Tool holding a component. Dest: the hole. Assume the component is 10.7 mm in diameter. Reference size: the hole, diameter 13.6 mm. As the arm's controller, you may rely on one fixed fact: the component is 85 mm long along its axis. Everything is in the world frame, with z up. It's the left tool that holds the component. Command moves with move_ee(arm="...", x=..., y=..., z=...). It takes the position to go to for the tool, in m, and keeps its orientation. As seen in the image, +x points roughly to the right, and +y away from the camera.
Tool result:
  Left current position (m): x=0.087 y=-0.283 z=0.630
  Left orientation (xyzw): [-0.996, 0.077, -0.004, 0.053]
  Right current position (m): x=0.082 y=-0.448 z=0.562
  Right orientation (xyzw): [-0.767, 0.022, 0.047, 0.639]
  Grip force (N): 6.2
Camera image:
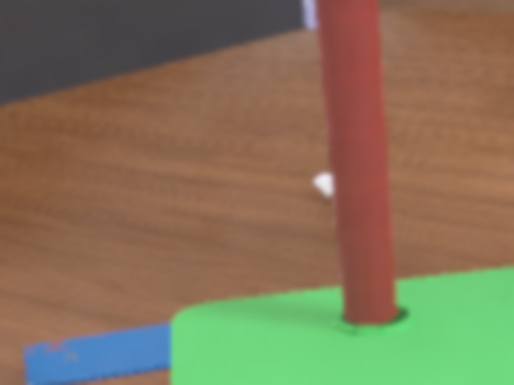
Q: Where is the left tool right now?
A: x=0.087 y=-0.283 z=0.630
